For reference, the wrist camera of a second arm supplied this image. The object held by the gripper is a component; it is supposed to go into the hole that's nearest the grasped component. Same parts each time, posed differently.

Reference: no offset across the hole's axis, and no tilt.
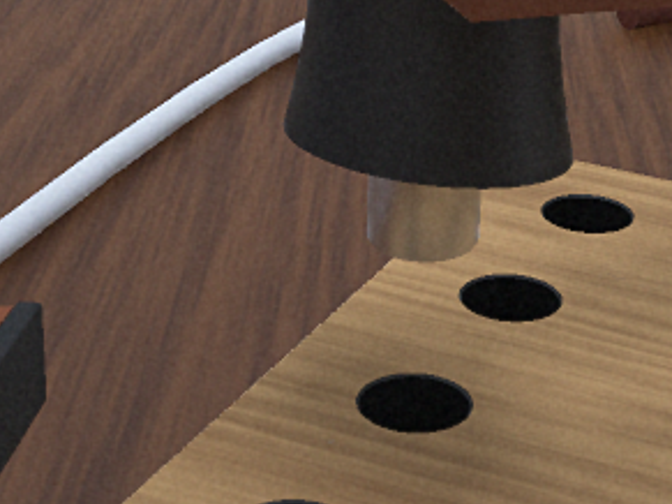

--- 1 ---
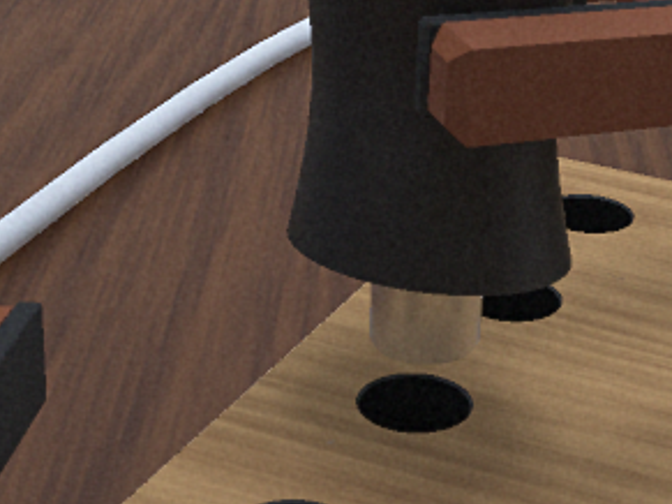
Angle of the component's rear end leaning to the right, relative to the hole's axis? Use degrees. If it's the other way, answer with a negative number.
-1
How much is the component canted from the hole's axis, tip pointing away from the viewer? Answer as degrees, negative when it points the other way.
-1
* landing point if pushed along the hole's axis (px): (421, 408)

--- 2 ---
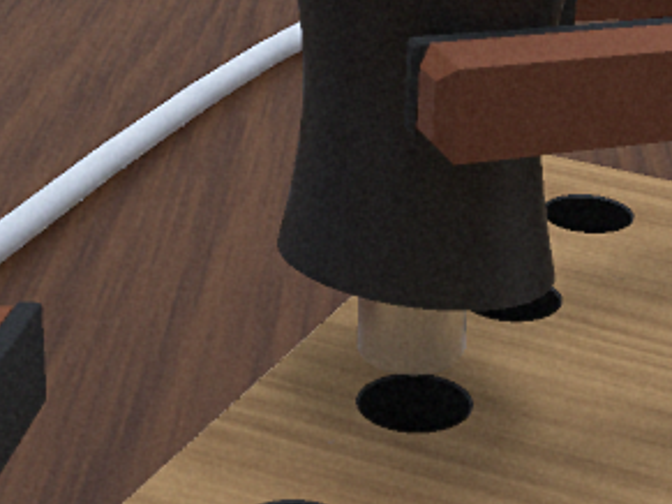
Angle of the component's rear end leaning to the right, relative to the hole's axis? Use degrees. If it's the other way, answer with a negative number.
0
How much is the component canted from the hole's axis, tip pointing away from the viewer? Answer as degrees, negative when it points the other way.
0
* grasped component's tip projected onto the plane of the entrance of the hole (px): (408, 391)

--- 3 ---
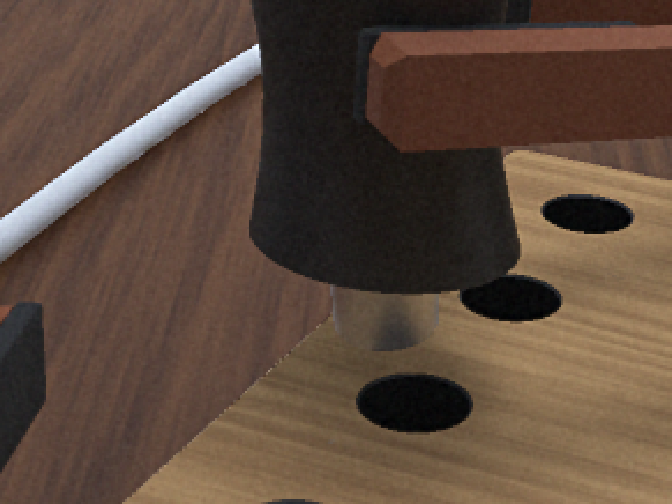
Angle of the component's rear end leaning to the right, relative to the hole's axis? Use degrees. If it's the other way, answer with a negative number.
-3
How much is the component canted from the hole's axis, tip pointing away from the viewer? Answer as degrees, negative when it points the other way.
4
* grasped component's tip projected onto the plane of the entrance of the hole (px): (384, 366)

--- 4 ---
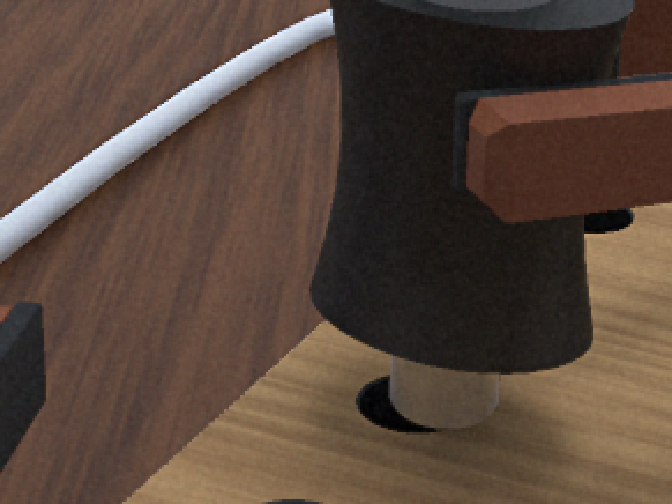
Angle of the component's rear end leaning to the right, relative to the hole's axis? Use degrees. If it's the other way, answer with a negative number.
1
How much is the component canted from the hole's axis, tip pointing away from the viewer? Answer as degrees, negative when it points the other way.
3
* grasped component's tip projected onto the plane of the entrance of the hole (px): (442, 417)

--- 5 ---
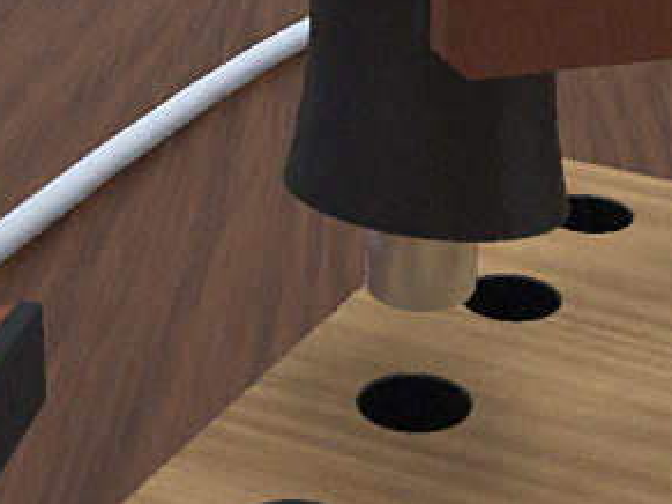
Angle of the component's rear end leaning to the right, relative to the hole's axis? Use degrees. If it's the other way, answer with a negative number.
0
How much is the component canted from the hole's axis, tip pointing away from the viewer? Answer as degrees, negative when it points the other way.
0
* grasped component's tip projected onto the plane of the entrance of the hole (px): (414, 402)

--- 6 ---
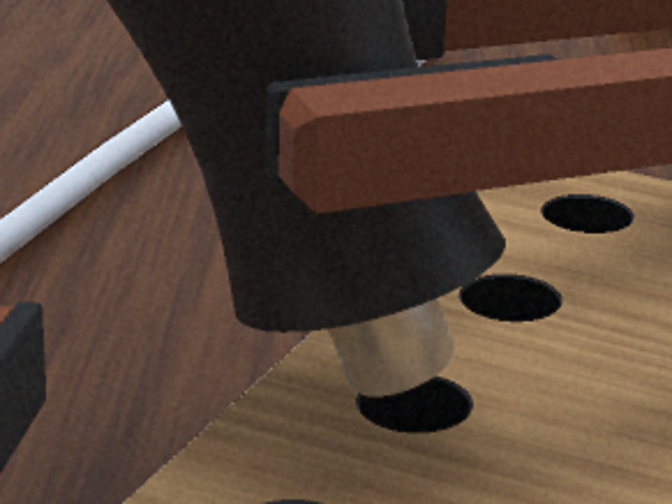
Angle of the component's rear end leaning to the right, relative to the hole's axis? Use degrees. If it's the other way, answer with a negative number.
-21
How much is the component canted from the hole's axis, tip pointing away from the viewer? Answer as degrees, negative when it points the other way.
-3
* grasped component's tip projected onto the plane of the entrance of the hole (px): (400, 419)

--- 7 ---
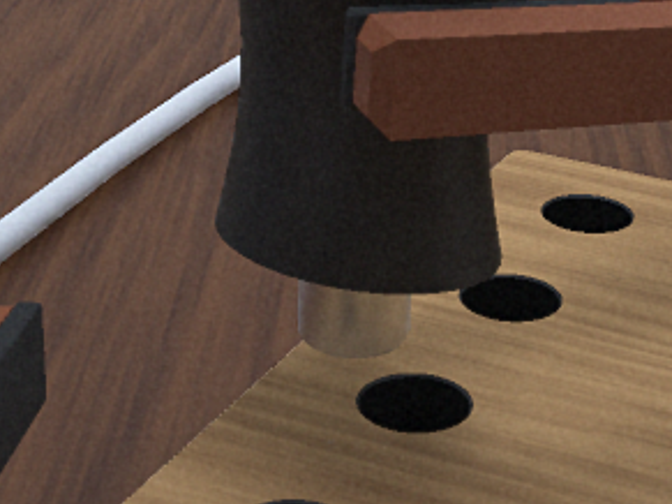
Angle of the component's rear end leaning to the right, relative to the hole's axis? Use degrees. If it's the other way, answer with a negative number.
1
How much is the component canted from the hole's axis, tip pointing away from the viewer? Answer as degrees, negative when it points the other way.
1
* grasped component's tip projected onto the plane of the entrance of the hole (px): (350, 411)
